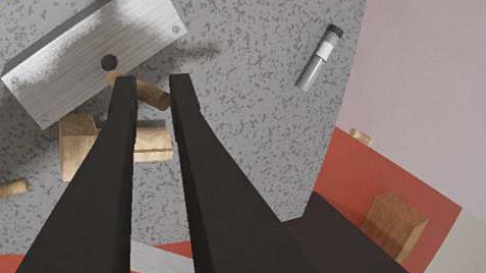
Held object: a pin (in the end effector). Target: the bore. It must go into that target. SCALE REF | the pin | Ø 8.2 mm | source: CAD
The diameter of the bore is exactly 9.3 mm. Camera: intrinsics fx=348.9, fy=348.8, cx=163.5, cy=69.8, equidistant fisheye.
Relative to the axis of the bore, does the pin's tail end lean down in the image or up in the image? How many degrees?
1° up

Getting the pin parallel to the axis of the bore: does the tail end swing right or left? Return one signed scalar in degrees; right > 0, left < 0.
-21

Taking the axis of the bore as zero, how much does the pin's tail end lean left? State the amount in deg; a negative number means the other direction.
-21
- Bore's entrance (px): (109, 63)
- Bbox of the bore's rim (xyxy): [100, 55, 117, 71]
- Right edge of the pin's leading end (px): (119, 76)
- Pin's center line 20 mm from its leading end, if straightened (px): (121, 91)
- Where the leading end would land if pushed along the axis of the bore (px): (109, 72)
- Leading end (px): (112, 77)

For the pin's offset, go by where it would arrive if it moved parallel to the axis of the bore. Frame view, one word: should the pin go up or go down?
up

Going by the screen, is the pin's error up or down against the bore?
The error is down on the screen.
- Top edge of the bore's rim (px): (109, 55)
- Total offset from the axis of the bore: 5.1 mm
